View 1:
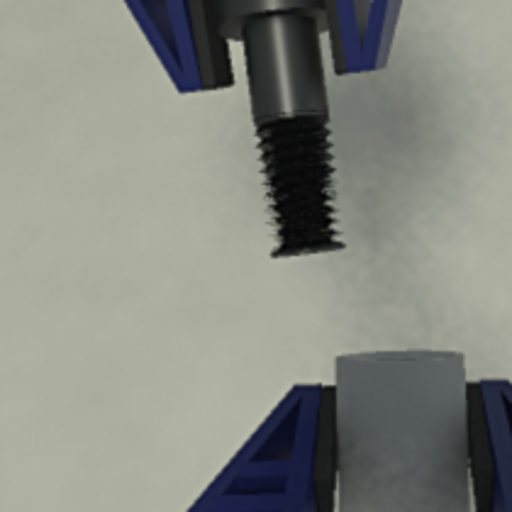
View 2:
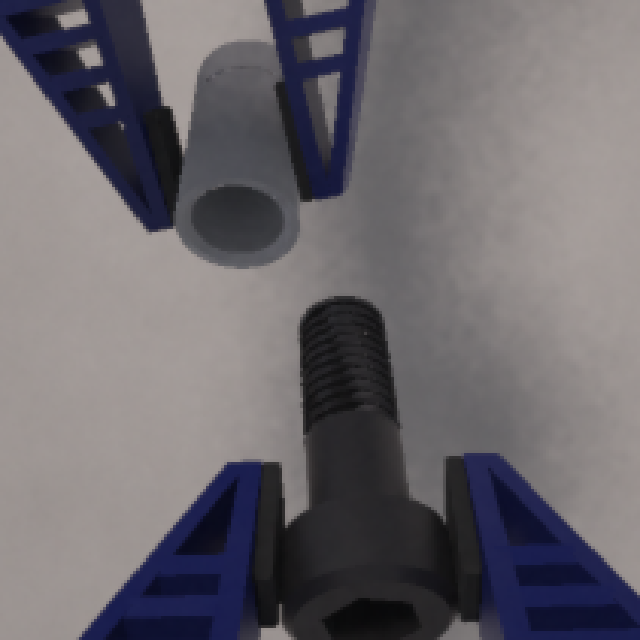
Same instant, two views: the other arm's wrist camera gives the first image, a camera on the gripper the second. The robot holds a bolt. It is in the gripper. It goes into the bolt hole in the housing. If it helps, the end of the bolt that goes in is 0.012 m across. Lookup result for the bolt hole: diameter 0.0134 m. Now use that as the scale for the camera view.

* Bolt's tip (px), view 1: [308, 253]
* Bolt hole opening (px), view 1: [399, 355]
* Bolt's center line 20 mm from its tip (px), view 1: [291, 121]
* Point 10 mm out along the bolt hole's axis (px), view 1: [397, 283]
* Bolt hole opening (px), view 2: [237, 225]
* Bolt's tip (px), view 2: [341, 325]
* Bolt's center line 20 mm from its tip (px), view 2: [353, 440]
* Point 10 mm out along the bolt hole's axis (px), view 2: [232, 276]
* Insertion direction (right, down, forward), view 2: [0.01, -0.74, 0.67]
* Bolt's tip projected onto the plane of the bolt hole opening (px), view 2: [341, 246]
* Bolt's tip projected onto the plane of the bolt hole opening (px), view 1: [310, 353]
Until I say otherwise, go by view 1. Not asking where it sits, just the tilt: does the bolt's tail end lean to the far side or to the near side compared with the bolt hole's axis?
Near side
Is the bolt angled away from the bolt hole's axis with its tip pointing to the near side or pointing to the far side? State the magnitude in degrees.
4 deg to the far side
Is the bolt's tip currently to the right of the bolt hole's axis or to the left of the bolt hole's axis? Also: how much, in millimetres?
12.8 mm left
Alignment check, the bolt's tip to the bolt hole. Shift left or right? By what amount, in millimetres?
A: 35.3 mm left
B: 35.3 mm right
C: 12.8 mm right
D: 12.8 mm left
C
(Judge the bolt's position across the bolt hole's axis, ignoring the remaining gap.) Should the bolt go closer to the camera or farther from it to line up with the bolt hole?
Closer
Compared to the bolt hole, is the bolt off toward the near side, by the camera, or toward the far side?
Toward the far side, 8.8 mm.
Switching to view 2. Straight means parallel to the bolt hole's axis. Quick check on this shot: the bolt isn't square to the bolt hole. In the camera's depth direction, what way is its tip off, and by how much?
Away from the camera, 6°
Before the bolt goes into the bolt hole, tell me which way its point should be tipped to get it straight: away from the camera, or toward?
Toward
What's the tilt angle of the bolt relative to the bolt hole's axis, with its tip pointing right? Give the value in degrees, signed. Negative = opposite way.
-4
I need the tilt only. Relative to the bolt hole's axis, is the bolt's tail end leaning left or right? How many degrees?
4 deg right
